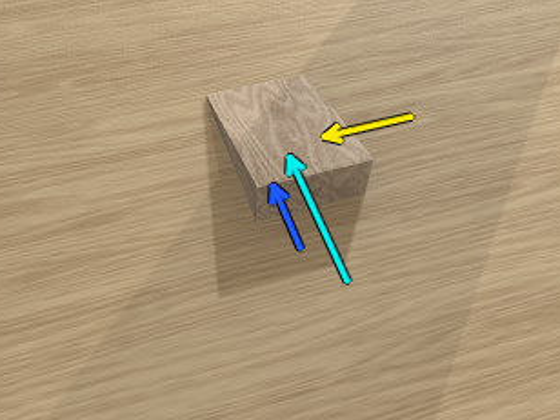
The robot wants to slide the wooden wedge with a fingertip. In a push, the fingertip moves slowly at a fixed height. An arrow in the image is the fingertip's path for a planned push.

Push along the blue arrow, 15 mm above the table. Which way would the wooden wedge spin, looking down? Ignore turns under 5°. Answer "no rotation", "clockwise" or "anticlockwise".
clockwise
